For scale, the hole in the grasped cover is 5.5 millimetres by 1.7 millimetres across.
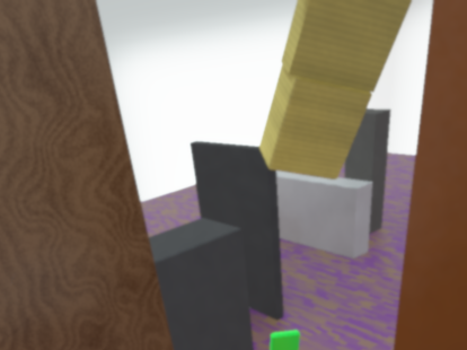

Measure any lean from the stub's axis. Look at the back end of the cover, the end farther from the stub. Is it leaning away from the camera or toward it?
Toward it
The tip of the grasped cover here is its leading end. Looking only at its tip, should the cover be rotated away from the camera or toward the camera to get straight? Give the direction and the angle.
Toward the camera, 11°
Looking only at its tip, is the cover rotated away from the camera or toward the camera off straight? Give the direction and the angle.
Away from the camera, 11°
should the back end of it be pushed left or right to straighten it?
left
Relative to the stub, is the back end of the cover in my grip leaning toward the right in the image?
Yes
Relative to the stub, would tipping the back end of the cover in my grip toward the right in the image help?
No
